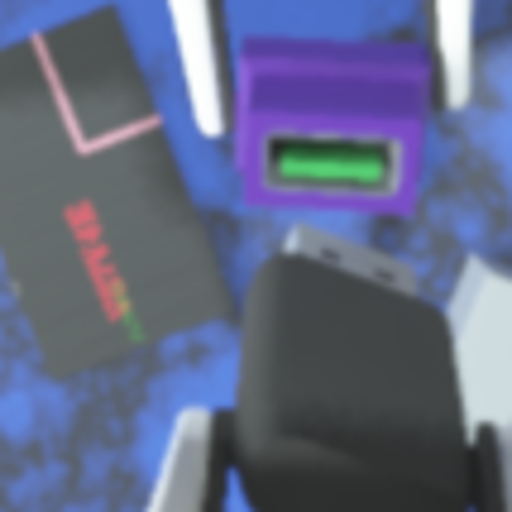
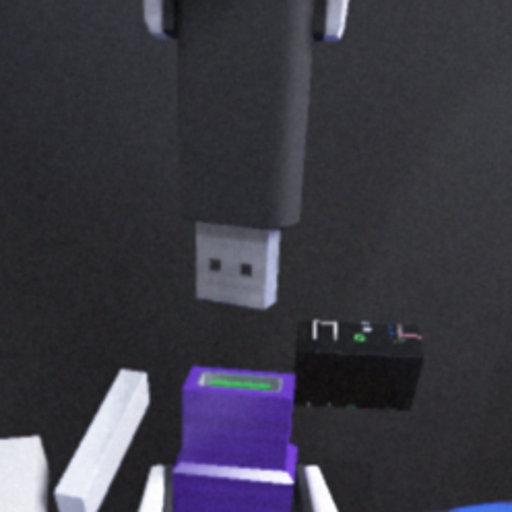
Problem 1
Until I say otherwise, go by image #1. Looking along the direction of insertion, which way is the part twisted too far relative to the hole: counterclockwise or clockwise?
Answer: clockwise

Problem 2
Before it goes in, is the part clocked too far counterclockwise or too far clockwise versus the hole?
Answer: clockwise

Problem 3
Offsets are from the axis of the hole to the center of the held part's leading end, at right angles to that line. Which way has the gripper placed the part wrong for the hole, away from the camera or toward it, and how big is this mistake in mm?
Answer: Away from the camera, 5.9 mm.

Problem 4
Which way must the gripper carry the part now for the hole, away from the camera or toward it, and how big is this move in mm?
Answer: Toward the camera, 5.9 mm.

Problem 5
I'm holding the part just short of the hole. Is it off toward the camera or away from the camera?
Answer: It's off away from the camera.

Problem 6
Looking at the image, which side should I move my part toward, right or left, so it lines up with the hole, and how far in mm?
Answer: Left, 1.5 mm

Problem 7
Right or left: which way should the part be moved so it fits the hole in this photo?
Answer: left

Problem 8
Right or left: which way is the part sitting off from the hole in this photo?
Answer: right

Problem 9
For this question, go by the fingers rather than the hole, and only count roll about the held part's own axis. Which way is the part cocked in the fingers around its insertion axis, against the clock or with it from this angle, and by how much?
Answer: With the clock, 19°
